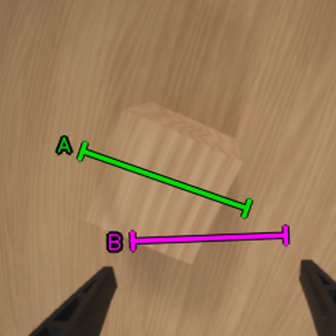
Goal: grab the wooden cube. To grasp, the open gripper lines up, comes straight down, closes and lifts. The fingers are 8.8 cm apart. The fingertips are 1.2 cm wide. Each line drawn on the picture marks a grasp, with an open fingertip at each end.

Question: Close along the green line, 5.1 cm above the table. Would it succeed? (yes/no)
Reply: yes
